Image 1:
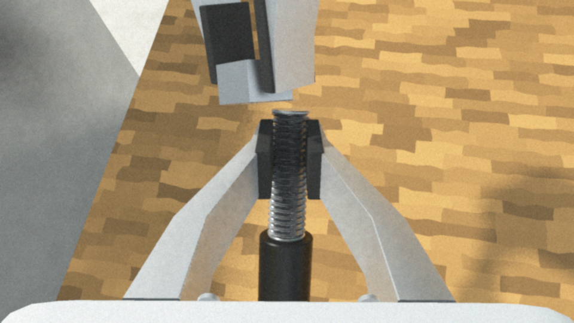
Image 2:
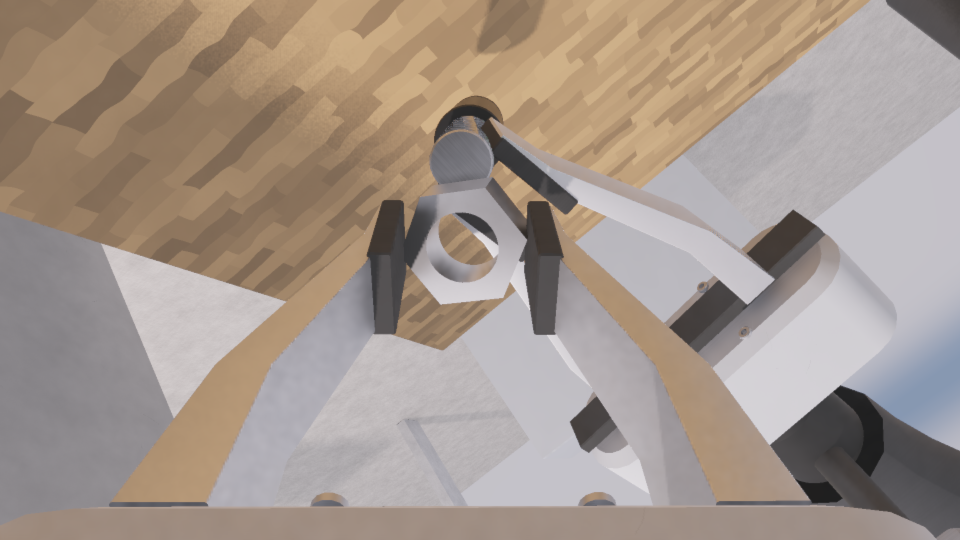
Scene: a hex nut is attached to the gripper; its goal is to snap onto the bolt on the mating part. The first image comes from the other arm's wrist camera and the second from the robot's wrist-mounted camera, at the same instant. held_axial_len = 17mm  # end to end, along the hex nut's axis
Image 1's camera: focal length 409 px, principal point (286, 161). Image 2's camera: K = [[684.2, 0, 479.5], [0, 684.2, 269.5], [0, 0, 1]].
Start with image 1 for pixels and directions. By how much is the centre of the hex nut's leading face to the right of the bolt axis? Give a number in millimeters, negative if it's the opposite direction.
-14.2
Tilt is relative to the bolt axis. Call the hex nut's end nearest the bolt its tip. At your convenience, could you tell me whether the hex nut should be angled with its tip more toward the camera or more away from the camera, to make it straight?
Away
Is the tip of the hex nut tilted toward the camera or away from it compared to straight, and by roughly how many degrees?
Toward the camera, 4.2°
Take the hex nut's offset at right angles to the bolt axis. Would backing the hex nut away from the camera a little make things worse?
No
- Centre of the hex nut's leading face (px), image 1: (260, 102)
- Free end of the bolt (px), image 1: (291, 109)
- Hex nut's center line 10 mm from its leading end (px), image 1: (259, 79)
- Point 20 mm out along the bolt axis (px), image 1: (292, 67)
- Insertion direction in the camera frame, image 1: [-0.04, 0.98, 0.21]
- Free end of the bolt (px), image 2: (461, 162)
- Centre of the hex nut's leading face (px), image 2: (471, 232)
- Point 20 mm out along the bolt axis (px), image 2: (457, 171)
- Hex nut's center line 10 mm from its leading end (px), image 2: (466, 241)
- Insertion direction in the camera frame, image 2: [0.02, -0.28, 0.96]
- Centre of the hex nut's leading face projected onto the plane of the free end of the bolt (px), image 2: (472, 229)
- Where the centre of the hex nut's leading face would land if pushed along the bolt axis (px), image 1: (260, 111)
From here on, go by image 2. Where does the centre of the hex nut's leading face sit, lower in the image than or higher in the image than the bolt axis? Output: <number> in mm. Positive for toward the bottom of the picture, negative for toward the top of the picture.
20.9
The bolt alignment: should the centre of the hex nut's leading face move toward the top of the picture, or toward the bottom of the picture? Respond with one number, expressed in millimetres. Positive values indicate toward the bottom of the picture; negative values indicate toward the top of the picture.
-20.9
